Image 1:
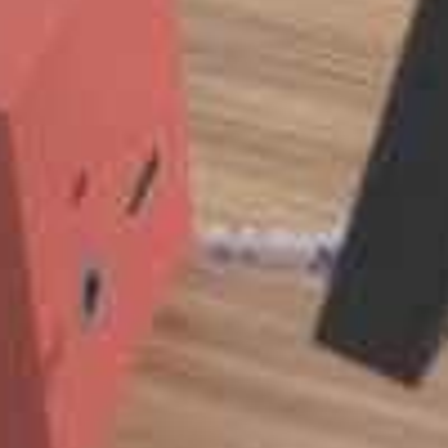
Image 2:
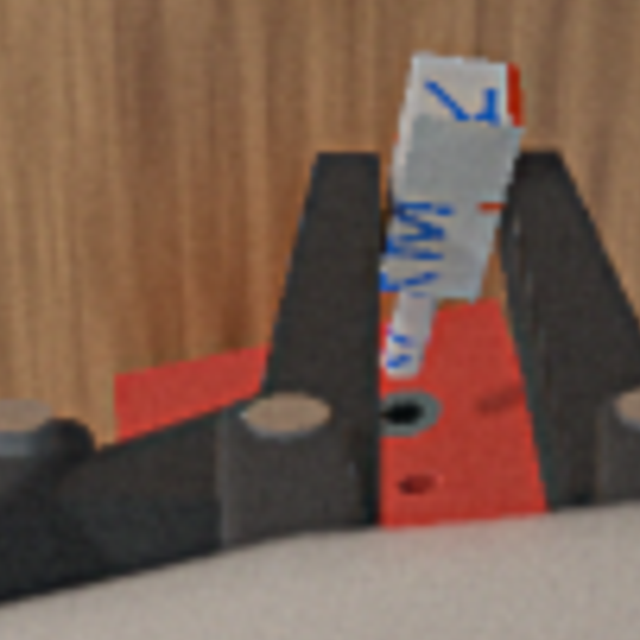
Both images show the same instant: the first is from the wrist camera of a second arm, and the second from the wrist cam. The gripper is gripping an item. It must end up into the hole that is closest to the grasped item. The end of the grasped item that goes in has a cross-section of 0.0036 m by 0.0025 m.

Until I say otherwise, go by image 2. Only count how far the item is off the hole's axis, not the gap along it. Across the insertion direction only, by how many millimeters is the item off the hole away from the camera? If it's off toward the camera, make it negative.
+3.1 mm

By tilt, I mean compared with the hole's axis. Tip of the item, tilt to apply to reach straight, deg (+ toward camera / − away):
16°

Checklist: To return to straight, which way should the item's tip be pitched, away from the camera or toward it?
The tip should be pitched 16° toward the camera.

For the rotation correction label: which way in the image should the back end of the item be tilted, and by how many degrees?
Left, 15°

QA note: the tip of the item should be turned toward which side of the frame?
Right
